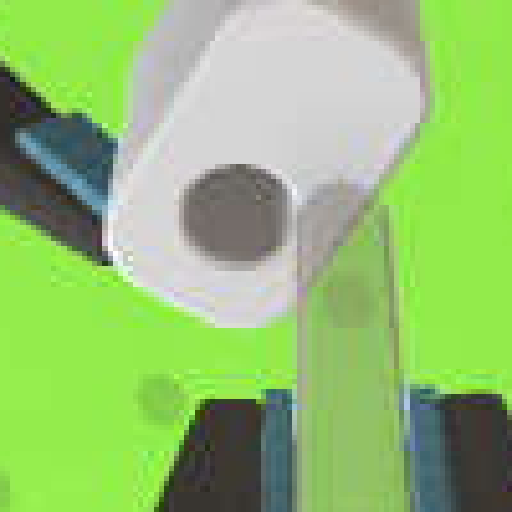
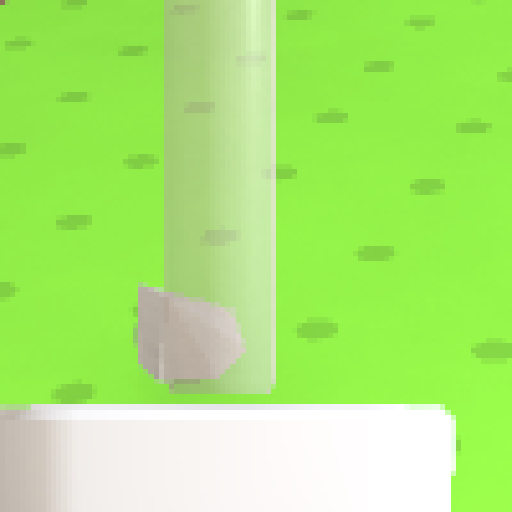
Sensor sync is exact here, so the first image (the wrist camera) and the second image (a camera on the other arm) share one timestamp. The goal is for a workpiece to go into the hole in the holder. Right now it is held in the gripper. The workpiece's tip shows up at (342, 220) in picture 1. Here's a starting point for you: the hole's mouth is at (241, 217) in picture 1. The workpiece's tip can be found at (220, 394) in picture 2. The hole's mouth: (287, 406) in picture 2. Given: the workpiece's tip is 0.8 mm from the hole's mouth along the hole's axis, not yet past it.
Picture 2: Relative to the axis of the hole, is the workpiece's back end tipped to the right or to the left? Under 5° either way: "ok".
ok

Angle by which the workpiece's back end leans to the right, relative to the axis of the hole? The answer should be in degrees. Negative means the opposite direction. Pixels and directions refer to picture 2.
0

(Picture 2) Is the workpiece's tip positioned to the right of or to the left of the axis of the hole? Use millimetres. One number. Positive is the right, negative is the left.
-4.9

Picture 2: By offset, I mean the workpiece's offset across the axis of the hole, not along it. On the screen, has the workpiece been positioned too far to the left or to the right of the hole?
It has been positioned too far to the left.

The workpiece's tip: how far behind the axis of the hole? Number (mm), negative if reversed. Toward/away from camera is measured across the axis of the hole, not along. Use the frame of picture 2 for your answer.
7.2

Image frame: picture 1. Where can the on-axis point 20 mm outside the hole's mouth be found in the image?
(234, 341)

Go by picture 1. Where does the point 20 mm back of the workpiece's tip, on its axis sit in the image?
(347, 345)

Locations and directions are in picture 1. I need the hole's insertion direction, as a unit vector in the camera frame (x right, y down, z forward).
[-0.05, -0.57, 0.82]

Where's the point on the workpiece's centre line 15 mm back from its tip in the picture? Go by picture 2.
(221, 187)

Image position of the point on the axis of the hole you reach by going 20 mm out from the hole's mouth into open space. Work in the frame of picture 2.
(289, 114)

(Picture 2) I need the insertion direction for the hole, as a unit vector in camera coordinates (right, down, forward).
[0.00, 0.99, 0.13]

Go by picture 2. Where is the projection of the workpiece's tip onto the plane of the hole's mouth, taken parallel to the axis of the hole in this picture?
(220, 405)

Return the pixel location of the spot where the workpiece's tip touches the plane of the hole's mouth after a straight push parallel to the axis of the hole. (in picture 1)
(341, 216)
